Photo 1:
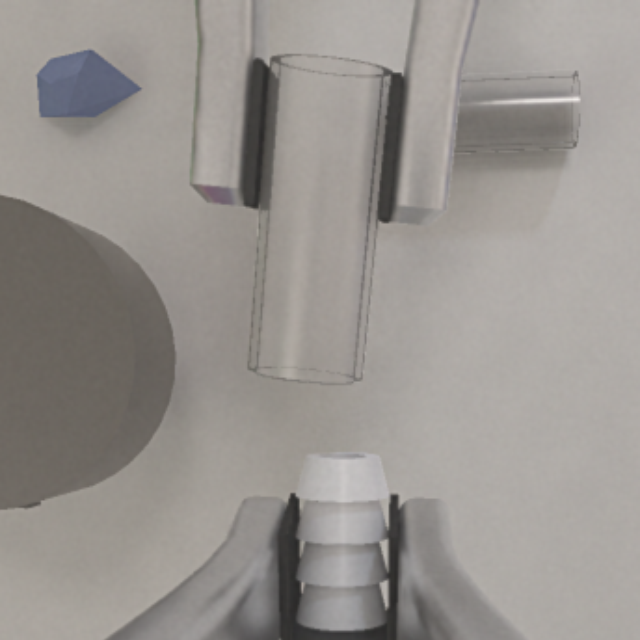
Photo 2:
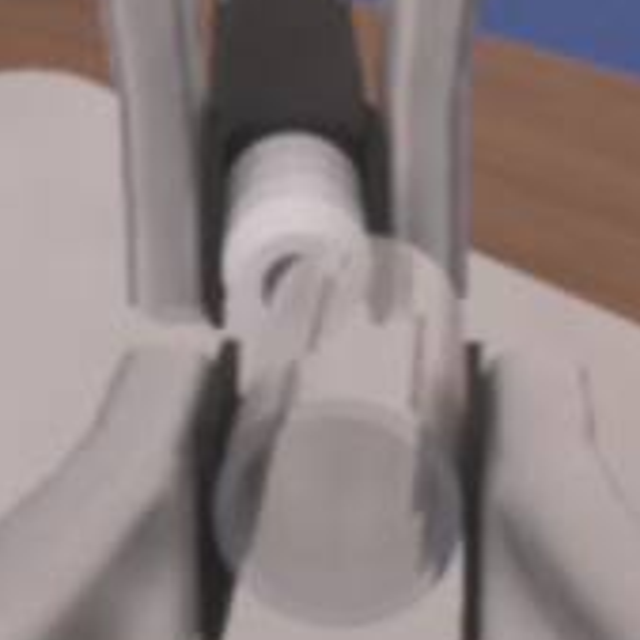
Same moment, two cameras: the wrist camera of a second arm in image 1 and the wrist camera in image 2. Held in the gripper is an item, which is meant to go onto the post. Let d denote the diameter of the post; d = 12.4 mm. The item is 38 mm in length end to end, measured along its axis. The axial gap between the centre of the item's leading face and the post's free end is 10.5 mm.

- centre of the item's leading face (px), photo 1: [305, 375]
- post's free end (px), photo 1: [342, 455]
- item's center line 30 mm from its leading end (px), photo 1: [326, 133]
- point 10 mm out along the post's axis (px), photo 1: [343, 379]
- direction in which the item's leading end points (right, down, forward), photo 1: [-0.10, 0.97, 0.23]
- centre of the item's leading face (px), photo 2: [365, 330]
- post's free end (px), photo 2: [299, 289]
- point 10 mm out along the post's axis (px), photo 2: [302, 336]
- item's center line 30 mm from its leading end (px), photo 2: [345, 469]
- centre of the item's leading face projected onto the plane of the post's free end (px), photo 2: [359, 280]
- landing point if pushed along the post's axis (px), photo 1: [305, 456]
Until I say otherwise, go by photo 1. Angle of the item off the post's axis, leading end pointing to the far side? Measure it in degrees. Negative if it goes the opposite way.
+5
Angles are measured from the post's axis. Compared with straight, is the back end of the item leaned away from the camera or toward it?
Toward the camera
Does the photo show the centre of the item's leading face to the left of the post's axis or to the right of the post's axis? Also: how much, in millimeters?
left, 4.9 mm
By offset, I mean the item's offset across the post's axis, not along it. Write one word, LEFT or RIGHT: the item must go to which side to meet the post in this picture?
RIGHT
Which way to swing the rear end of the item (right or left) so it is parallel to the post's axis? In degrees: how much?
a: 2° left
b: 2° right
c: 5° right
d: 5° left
d
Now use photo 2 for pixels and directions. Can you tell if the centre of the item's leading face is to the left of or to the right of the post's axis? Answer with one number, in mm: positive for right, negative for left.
+4.9
